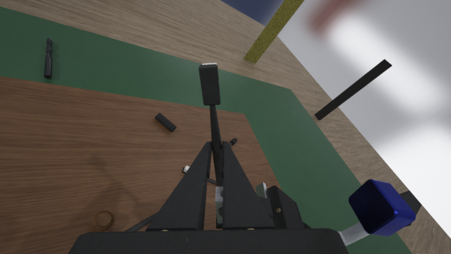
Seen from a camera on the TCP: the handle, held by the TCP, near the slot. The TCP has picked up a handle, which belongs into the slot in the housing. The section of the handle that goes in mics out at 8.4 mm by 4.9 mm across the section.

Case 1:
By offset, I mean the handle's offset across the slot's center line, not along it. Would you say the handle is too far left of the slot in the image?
Yes

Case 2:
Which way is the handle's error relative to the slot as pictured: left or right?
Left

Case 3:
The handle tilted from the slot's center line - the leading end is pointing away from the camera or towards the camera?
Towards

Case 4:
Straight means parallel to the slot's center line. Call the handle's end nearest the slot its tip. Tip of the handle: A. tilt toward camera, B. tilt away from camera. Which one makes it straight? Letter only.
B

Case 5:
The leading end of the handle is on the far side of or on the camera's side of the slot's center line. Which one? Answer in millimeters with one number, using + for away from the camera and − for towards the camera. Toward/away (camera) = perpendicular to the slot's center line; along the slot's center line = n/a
7.7

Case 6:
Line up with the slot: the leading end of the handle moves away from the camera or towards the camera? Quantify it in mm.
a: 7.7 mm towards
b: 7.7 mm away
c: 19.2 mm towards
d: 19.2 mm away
a

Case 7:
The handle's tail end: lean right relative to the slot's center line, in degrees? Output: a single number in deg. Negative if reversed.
-1.6

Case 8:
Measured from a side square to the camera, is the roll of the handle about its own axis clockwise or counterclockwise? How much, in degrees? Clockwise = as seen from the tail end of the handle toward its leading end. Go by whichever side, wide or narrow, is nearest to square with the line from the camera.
Unclear from this view: somewhere between 12.0 degrees clockwise and 17.0 degrees counterclockwise. I'd look again from closer, or from another side.

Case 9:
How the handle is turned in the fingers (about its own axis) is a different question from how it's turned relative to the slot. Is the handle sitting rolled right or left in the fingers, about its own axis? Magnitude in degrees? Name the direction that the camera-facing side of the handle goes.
Unclear from this view: somewhere between 23.0 degrees left and 6.0 degrees right. A closer look or another angle would help.

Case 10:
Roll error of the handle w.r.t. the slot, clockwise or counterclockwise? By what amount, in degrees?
Unclear from this view: somewhere between 7.0 degrees clockwise and 21.0 degrees counterclockwise. A closer look or another angle would help.
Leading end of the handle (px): (221, 185)
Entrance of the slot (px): (226, 193)
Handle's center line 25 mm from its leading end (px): (219, 165)
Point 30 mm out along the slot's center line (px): (224, 170)
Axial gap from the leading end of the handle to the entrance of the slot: 2.3 mm
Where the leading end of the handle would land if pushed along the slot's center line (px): (221, 186)
